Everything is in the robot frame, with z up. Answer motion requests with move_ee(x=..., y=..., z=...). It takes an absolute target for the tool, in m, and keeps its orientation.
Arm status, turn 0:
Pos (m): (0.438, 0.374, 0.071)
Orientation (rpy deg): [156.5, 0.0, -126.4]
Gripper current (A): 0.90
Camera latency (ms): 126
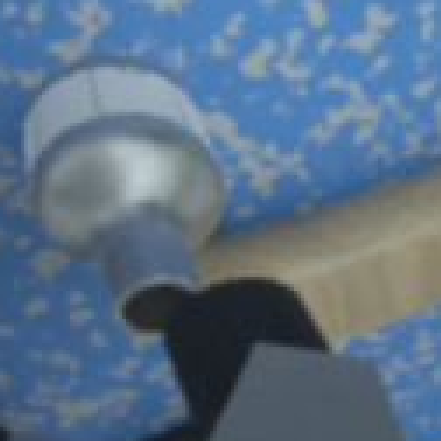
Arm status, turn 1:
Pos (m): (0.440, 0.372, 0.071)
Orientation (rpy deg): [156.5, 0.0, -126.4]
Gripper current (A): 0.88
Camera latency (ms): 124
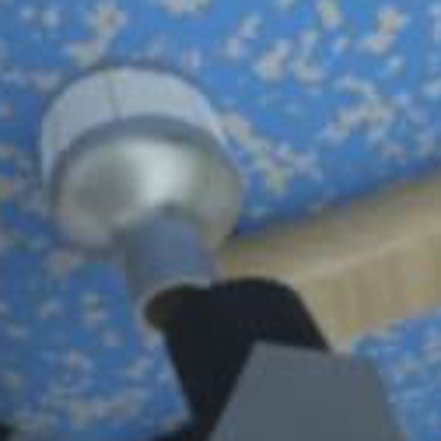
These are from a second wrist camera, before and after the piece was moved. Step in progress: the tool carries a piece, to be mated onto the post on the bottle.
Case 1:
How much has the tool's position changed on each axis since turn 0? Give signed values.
(0.002, -0.002, 0.000)

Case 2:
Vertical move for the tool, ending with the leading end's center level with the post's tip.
move_ee(x=0.440, y=0.372, z=0.061)
